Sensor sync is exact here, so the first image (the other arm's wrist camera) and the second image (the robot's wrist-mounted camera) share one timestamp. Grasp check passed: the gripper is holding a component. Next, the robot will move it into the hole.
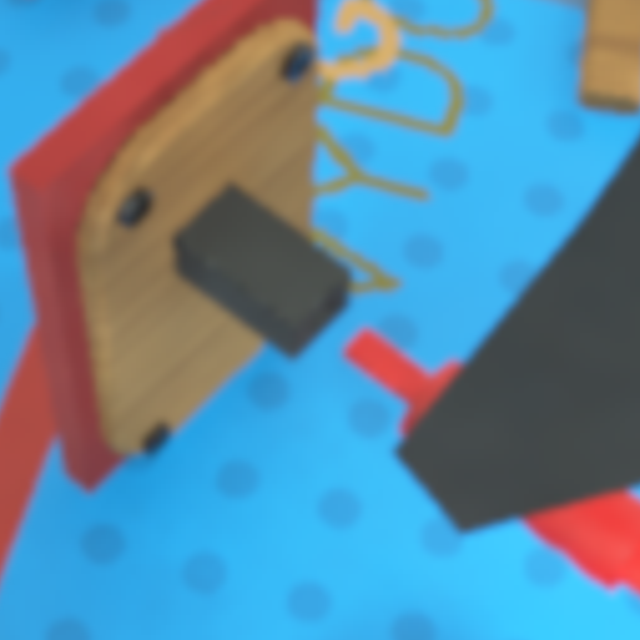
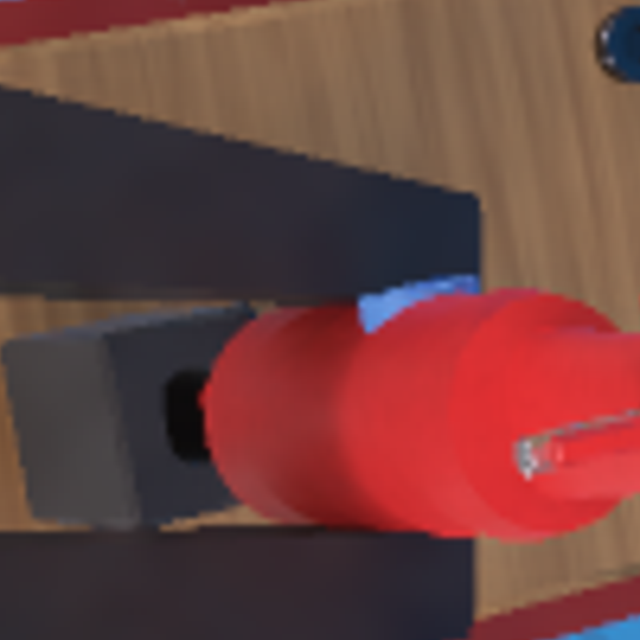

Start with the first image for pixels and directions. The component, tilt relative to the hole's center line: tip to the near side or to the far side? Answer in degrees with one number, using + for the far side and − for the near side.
0
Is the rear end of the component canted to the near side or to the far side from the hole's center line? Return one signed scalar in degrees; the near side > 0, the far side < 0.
0
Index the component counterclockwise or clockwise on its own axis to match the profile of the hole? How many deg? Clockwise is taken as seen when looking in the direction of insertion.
0°
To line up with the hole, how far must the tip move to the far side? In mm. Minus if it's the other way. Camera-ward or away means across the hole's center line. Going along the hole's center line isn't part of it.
0
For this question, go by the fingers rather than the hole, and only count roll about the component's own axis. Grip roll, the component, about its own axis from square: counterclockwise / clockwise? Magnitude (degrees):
Counterclockwise, 12°
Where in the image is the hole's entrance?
(323,316)
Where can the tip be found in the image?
(355,341)
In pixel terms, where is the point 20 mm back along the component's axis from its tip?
(508,457)
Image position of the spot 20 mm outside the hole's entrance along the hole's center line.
(475,431)
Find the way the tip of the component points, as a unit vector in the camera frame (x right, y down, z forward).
[-0.76, -0.62, 0.19]
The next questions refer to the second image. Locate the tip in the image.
(230,416)
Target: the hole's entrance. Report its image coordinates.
(196,416)
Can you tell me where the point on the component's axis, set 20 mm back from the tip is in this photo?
(390,415)
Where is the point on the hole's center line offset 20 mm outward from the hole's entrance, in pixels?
(352,416)
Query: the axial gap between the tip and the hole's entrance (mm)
4 mm
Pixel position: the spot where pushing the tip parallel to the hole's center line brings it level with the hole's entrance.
(199,416)
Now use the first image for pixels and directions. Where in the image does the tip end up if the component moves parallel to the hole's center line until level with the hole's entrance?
(323,317)
